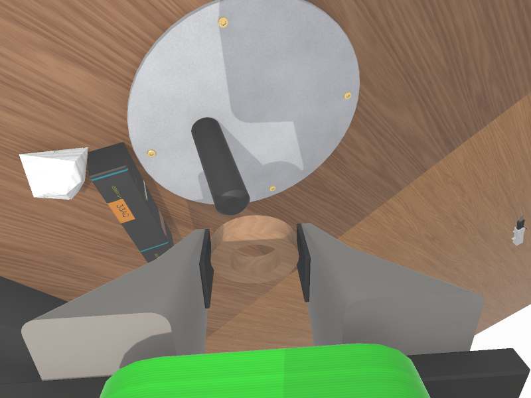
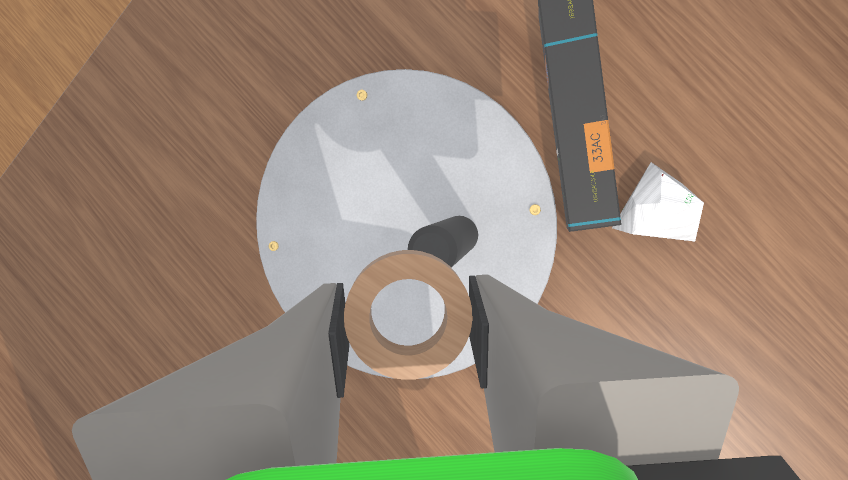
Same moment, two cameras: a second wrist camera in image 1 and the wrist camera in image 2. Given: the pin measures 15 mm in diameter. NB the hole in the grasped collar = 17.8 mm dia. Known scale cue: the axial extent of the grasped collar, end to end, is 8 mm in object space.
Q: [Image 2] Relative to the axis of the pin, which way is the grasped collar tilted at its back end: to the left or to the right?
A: right

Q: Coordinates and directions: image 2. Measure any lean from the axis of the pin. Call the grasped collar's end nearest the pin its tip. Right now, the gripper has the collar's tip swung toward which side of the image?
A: Left

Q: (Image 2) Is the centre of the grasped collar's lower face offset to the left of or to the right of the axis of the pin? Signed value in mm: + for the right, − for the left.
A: 0

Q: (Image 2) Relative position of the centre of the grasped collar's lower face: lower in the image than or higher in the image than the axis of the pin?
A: lower

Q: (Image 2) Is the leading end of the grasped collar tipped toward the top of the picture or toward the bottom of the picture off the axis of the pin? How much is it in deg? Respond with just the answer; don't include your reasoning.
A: 0.2° up

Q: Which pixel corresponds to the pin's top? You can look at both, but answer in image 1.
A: x=234, y=206

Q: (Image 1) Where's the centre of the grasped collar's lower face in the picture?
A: x=254, y=242

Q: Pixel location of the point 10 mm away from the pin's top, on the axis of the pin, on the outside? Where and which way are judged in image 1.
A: x=240, y=224

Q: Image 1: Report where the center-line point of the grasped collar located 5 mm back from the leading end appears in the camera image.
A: x=254, y=254

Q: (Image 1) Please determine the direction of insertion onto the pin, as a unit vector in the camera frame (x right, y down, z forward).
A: [-0.32, -0.70, 0.64]

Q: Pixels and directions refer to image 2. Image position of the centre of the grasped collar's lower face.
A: x=408, y=309

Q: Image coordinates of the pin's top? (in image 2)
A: x=430, y=251

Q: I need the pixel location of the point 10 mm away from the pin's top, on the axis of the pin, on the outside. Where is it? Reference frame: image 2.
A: x=423, y=255

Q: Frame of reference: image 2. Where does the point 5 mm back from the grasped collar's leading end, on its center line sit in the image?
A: x=408, y=314

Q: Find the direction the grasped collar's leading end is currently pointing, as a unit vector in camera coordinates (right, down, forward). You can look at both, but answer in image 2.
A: [-0.04, -0.10, 0.99]

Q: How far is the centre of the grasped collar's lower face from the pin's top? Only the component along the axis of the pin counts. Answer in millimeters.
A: 28 mm

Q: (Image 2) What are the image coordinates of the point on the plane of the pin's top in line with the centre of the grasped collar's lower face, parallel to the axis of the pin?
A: x=431, y=288

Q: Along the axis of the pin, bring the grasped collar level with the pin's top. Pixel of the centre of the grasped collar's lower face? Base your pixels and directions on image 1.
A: x=233, y=187

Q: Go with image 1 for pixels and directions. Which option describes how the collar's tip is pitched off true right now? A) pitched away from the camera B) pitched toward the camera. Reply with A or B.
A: A

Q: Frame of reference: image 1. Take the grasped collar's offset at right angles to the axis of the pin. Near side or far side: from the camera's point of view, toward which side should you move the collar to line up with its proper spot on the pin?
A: Far side

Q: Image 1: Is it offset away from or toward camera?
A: Toward
